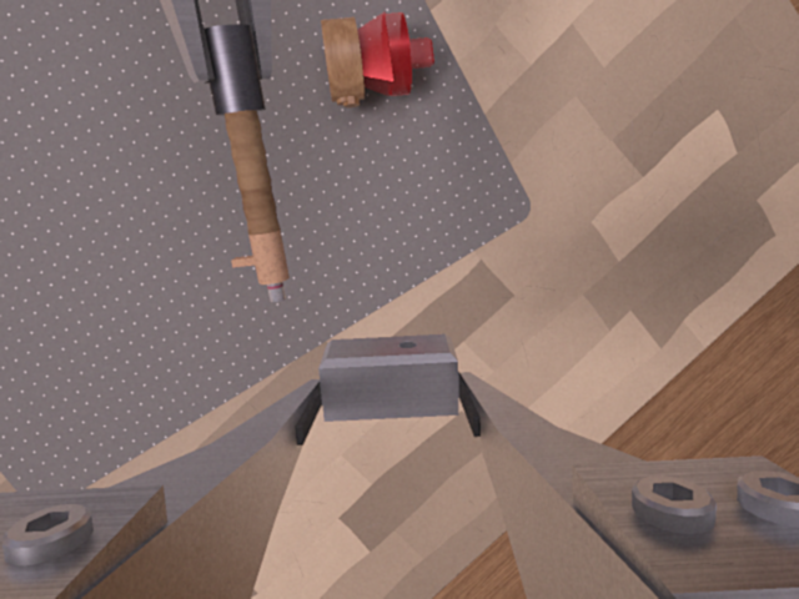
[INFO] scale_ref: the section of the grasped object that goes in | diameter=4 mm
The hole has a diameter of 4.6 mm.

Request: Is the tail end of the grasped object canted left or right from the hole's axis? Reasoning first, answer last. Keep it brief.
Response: Tip at (278, 299)
50 mm back along its center line: (236, 89)
If it were straight, that would be at (251, 88)
The difference has a component of 15.0 px left
At about 4.55 px/mm, that's 15.0 / 4.55 = 3.3 mm
Its tail end leans asin(3.3 / 50) = 4° that way, so its tip points right
=> Left

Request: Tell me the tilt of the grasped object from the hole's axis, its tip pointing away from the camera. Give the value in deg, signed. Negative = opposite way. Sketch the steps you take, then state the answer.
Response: If it were straight, the grasped object would be seen about 74° from end-on
It's seen about 74° from end-on
Its tail end leans 74 - 74 = 0°
=> 0

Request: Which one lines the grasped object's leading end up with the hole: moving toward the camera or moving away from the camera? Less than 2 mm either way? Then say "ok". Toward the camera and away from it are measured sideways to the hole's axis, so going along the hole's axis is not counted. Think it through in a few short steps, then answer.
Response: Tip at (278, 299), hole at (407, 344)
Gap along the axis ≈ 11.8 mm
Pushed straight in, it lands at (283, 342)
Its miss has a component of 14.4 px away from the camera
Scale that way ≈ 1.43 px/mm
Offset = 14.4 / 1.43 = 10.1 mm
=> Toward

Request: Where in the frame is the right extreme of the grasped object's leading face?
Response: (286, 298)

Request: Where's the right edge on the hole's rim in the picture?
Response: (416, 343)

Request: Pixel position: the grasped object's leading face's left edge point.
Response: (270, 300)

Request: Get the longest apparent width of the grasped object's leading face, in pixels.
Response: 16

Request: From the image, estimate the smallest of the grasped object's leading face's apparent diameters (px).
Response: 4

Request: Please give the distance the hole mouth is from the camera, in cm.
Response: 12.3 cm

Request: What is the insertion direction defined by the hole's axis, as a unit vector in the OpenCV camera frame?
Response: [0.05, 0.96, 0.29]
